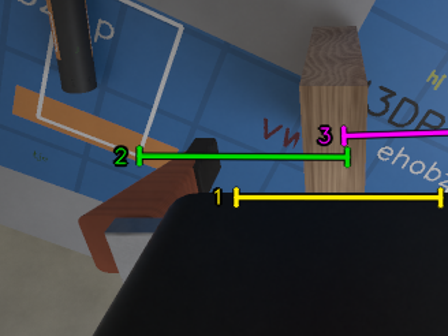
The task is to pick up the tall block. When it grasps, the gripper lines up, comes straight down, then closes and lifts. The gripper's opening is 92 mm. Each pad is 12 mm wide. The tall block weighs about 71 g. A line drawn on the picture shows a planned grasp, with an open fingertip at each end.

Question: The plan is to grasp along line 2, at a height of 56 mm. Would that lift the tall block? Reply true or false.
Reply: false
